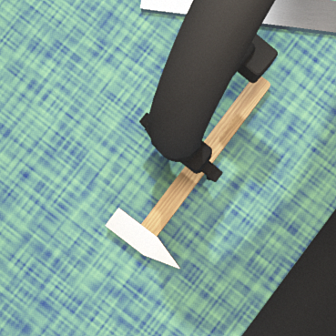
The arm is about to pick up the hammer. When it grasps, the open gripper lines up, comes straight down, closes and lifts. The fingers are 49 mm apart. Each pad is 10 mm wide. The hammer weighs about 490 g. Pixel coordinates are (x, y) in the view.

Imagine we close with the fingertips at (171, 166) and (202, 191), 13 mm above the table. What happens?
It swings in the fingers, since they grip too far from its center of mass.
